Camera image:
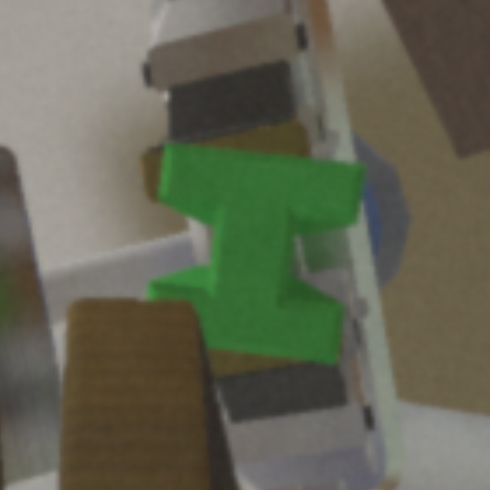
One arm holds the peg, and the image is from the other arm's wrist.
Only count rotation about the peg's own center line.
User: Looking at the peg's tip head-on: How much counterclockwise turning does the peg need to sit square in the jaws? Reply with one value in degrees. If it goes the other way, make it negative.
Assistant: +18

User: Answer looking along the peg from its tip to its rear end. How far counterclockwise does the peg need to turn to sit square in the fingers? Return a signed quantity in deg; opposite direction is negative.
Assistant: +18

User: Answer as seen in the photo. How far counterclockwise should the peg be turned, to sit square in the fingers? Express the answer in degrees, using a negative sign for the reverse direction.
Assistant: +18

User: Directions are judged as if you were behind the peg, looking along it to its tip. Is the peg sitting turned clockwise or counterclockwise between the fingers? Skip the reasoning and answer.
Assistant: Counterclockwise

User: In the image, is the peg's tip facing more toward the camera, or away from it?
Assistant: Toward
